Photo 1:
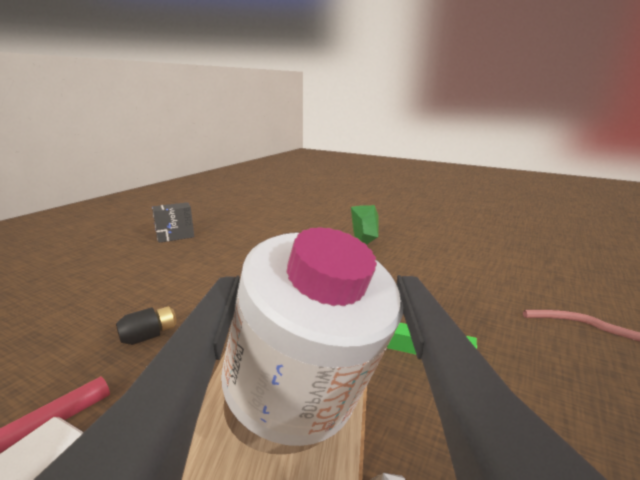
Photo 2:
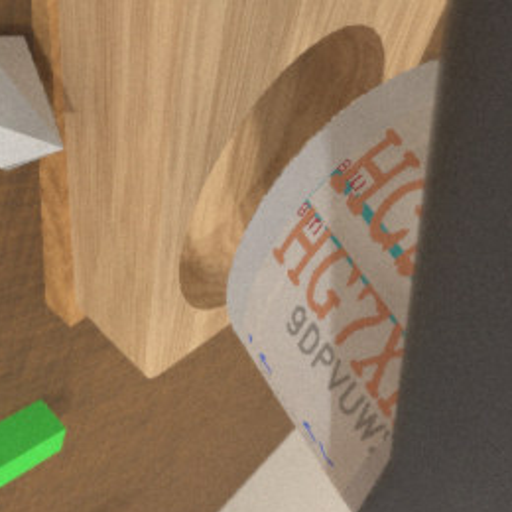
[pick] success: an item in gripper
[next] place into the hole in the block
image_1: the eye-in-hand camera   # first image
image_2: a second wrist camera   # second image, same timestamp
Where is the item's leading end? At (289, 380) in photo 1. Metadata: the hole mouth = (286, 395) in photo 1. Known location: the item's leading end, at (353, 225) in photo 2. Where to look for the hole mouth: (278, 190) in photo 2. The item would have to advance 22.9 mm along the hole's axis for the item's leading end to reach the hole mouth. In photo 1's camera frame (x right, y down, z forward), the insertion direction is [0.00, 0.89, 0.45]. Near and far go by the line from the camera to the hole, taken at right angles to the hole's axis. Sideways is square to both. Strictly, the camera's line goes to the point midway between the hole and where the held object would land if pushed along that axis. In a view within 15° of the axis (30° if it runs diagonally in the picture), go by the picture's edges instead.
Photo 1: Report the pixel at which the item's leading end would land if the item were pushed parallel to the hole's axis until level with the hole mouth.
(291, 414)
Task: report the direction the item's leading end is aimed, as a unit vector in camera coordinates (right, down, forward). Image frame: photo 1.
[-0.26, 0.81, 0.52]
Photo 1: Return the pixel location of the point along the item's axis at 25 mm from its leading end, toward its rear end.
(302, 343)
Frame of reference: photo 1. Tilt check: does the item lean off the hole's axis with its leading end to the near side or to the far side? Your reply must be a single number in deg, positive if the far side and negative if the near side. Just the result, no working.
7
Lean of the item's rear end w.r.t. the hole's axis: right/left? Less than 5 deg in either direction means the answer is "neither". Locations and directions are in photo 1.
Right
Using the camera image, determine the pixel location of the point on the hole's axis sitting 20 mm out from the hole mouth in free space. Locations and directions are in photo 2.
(340, 246)
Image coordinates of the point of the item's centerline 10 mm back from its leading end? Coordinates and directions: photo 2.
(378, 259)
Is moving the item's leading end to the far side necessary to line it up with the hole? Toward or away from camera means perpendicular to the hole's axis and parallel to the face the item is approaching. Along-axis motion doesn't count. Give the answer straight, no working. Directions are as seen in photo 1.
Yes
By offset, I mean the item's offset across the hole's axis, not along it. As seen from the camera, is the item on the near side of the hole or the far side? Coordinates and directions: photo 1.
near
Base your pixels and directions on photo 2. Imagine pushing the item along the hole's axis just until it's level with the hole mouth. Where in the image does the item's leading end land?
(276, 157)
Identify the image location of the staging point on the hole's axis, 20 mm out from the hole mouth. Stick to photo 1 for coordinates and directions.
(284, 367)
